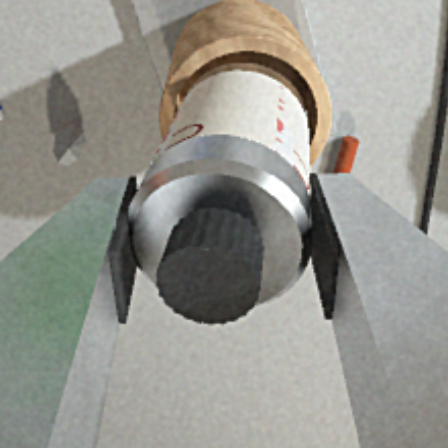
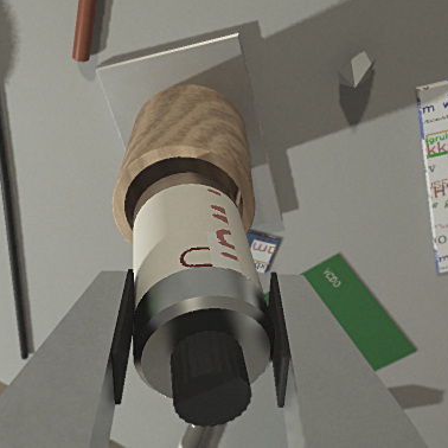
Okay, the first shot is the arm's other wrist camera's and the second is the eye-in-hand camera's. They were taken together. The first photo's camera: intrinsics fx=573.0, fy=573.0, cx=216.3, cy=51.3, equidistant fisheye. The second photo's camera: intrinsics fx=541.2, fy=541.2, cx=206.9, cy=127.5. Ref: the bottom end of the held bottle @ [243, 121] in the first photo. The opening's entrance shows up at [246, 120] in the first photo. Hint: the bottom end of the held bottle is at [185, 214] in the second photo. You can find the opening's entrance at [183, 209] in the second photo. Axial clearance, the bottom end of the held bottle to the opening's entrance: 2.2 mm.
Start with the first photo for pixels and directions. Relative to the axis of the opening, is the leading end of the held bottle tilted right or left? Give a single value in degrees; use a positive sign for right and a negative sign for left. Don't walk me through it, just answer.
7
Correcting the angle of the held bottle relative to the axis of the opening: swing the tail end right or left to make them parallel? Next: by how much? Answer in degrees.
7° right
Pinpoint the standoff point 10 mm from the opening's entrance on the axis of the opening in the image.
[247, 134]
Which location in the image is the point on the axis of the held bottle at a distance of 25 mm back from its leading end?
[235, 160]
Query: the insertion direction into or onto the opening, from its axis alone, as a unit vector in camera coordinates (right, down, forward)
[0.00, -0.28, 0.96]
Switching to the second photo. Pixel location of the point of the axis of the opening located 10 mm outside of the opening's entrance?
[182, 225]
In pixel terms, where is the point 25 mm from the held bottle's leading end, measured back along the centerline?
[192, 260]
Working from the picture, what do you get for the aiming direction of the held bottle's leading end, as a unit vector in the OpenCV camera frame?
[-0.12, -0.43, 0.90]
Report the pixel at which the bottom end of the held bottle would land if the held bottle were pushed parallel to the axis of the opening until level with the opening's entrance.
[185, 211]
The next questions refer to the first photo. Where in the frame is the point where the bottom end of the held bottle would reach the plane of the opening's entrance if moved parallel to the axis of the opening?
[243, 118]
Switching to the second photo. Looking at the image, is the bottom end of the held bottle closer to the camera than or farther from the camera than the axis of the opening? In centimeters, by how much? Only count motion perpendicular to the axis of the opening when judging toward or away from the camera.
0.08 cm farther
